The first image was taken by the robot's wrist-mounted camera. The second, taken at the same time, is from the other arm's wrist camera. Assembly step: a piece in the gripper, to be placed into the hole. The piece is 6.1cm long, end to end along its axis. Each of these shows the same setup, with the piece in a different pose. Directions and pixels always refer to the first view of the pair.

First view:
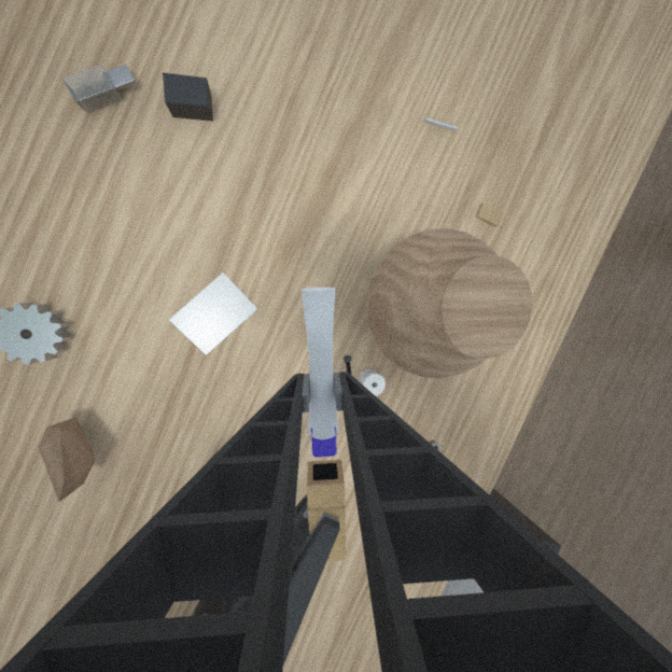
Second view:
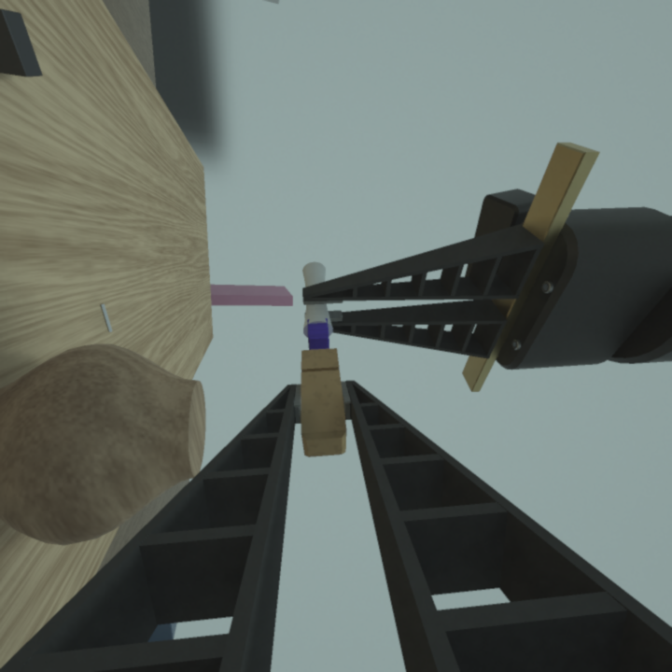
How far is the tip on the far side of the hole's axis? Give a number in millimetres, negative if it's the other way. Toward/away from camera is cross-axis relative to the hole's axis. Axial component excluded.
0.0

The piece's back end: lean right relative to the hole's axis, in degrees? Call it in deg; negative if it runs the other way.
0

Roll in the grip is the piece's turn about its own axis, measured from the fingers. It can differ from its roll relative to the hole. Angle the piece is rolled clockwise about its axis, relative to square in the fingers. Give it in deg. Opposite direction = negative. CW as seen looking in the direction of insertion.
0

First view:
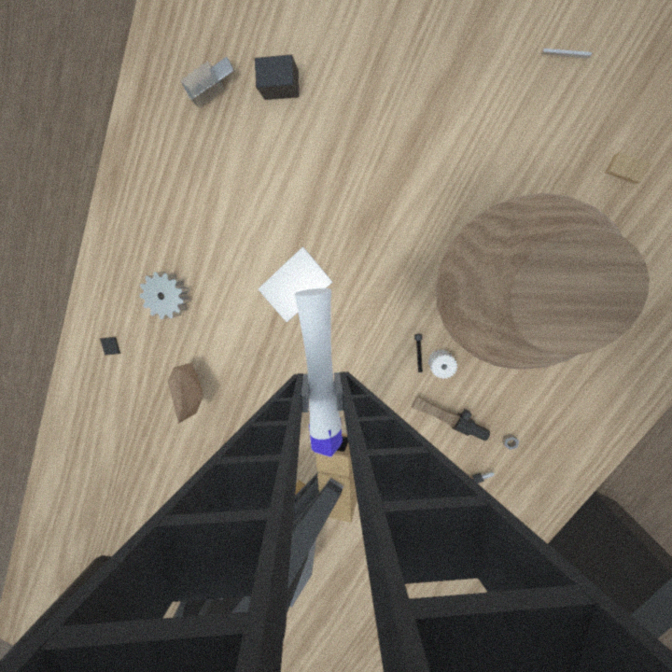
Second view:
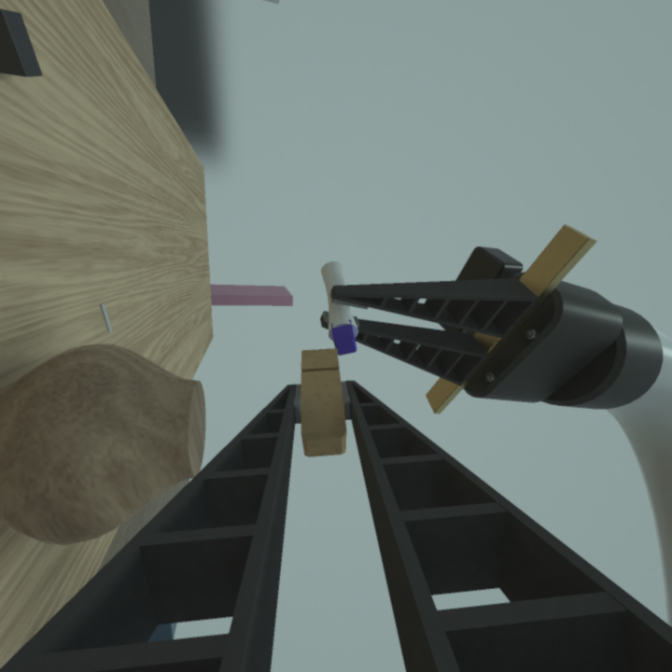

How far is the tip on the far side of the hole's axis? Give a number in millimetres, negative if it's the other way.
-10.5

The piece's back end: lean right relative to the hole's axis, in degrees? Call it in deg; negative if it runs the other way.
-1

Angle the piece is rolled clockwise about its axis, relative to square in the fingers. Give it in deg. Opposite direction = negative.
+31
